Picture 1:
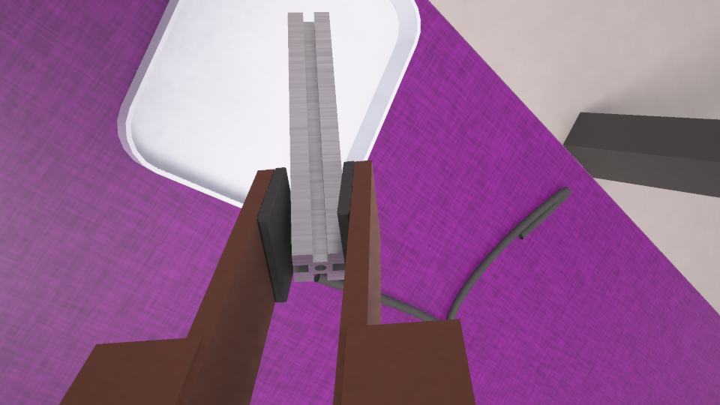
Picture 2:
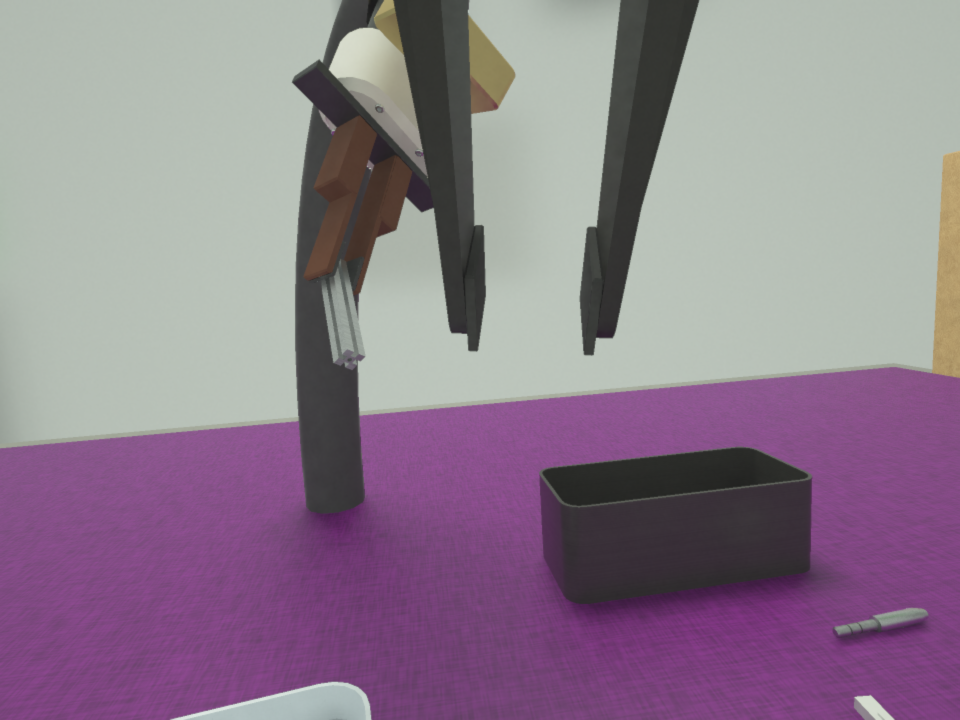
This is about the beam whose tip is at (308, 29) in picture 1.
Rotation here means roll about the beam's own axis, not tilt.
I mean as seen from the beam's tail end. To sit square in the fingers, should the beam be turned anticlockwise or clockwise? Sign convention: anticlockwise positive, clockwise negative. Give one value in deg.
9

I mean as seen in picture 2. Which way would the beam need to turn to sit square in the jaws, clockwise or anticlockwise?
clockwise
